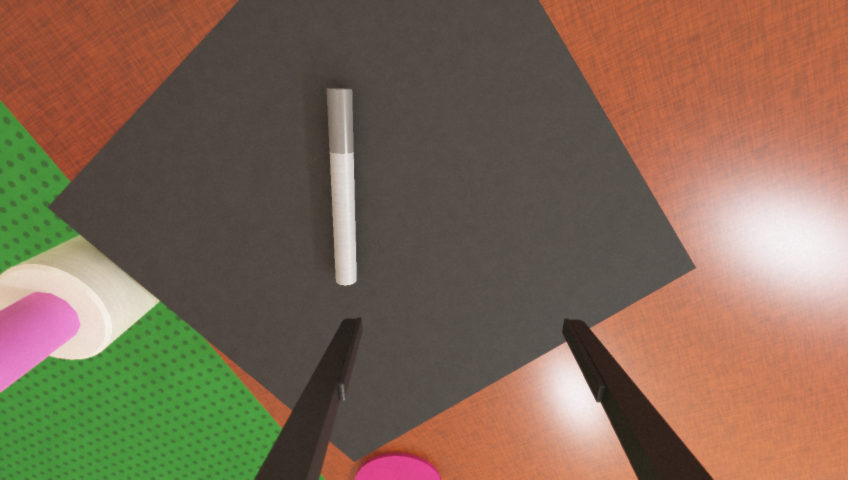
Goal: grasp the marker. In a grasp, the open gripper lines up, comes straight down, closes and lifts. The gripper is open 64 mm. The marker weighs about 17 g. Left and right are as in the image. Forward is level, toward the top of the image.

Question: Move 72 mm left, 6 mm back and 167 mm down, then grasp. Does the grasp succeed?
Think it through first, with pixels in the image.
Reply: Open fingertips: [298, 192] and [388, 192]
Their height above the table: 7 mm
Way in: clear.
The fingers overlap it by 9 mm from their tips.
Width at the pads: 15 mm
Once gripped, the pads press on it head-on.
Weight: about 17 g
Center of mass: [343, 193], 0 mm horizontally from the middle of where it's gripped
The pads can hold that.
Answer: Yes

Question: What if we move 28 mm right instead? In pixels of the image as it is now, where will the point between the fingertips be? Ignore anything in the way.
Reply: [549, 325]

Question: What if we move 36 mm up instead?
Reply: [472, 413]

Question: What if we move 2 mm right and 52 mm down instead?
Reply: [459, 254]

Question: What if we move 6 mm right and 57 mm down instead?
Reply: [465, 250]
